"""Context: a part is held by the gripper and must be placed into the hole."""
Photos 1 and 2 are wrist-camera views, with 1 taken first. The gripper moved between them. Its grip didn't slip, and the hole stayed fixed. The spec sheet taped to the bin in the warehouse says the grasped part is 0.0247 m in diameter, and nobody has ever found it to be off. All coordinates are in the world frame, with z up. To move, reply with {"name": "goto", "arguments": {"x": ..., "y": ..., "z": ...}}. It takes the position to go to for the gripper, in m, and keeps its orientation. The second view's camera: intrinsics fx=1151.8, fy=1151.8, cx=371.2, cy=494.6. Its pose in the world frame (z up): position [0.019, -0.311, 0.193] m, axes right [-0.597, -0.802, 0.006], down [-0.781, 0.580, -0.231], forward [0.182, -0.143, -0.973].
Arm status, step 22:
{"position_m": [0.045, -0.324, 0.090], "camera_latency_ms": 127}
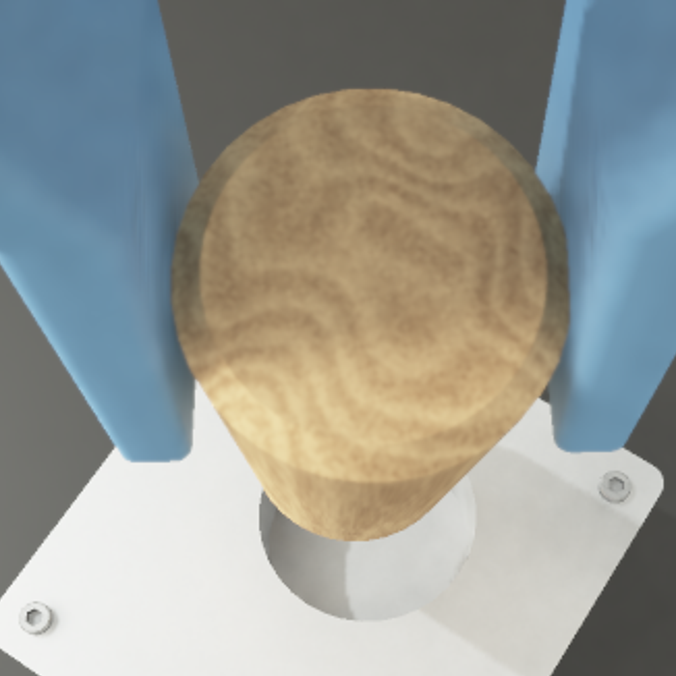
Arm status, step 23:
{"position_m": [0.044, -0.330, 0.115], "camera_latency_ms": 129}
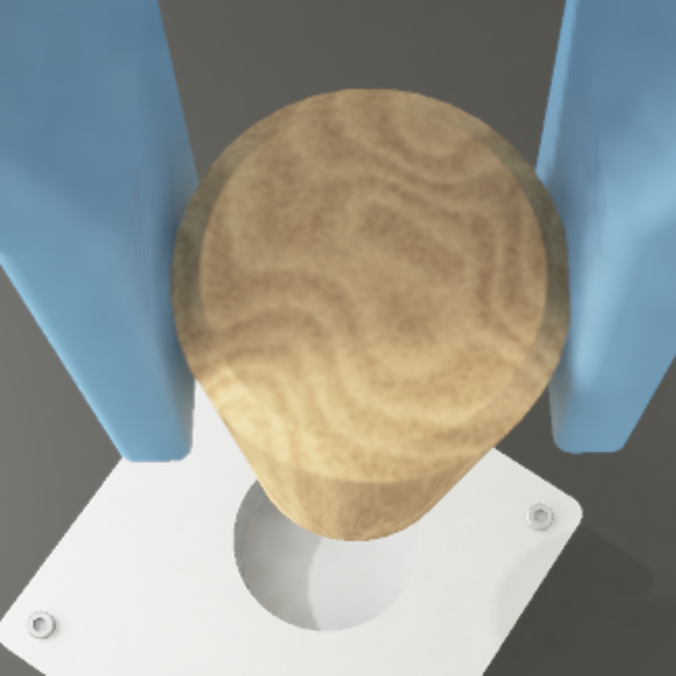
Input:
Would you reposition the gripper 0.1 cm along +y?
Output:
{"name": "goto", "arguments": {"x": 0.044, "y": -0.329, "z": 0.115}}

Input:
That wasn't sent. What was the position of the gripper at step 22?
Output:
[0.045, -0.324, 0.090]
